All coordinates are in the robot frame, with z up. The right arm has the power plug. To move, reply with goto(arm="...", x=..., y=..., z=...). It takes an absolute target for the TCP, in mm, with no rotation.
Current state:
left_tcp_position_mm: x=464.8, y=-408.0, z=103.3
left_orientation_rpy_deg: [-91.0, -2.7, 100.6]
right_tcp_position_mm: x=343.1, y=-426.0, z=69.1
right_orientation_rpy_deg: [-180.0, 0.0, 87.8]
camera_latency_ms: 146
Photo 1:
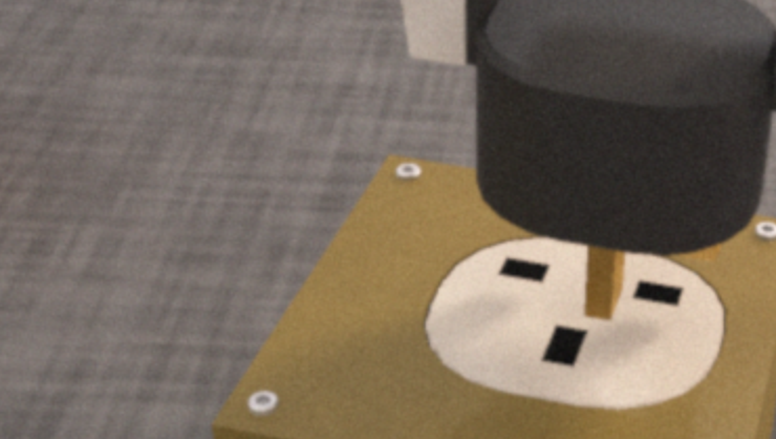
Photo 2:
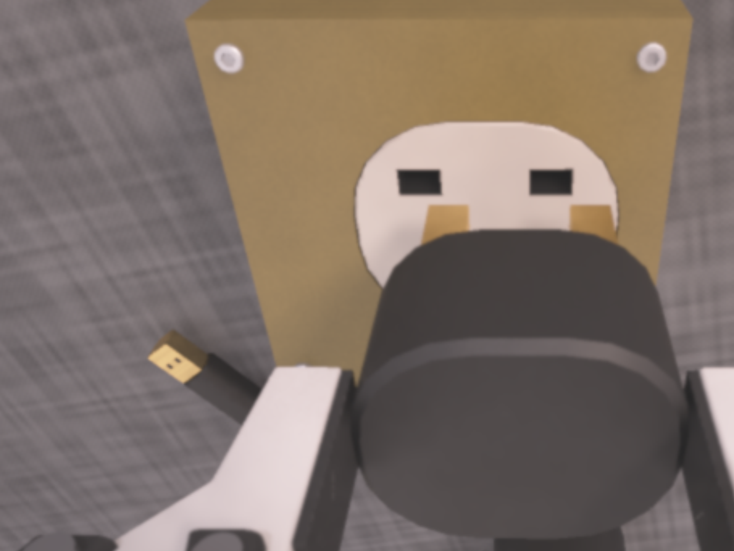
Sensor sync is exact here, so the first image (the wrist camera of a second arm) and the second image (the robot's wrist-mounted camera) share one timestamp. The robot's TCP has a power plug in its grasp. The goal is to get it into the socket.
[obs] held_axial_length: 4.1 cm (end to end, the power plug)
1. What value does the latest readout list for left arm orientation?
[-91.0, -2.7, 100.6]
